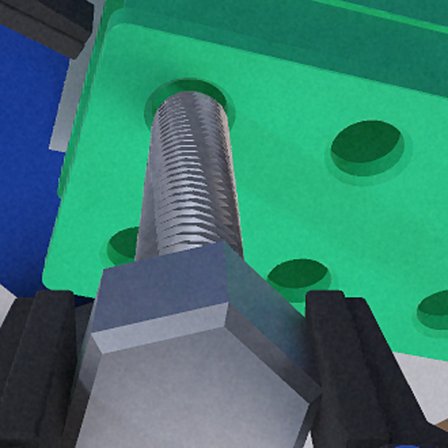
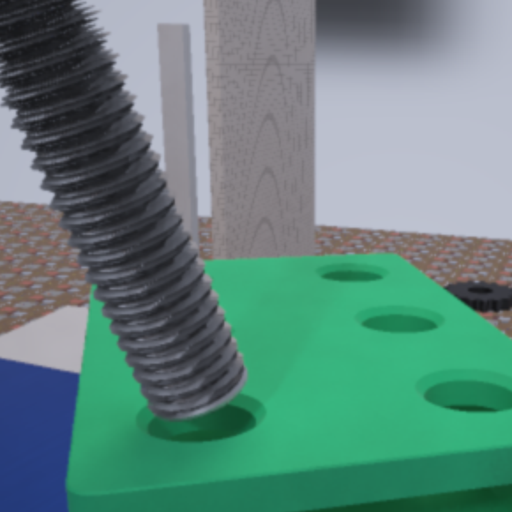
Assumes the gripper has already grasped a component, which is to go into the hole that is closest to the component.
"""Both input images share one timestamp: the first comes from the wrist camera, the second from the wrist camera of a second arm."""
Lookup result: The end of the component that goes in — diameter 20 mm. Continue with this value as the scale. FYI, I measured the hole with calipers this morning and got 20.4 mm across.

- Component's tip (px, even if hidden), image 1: (190, 125)
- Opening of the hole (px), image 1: (189, 114)
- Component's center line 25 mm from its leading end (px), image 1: (190, 159)
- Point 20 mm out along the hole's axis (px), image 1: (190, 164)
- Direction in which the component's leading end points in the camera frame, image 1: [0.00, -0.28, 0.96]
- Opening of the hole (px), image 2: (202, 414)
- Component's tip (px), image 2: (200, 392)
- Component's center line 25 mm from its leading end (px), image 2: (149, 277)
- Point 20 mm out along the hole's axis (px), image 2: (197, 314)
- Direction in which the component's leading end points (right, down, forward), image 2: [0.25, 0.85, 0.47]
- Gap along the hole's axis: 4.5 mm
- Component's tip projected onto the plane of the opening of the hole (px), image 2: (201, 414)
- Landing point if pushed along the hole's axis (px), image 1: (189, 114)

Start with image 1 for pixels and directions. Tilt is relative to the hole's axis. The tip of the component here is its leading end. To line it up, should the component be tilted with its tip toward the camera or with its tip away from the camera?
Tilt it 19.8° with its tip toward the camera.

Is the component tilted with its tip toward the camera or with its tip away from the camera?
It's tilted 19.8° with its tip away from the camera.

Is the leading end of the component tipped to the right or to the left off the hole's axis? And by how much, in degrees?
0.1° right
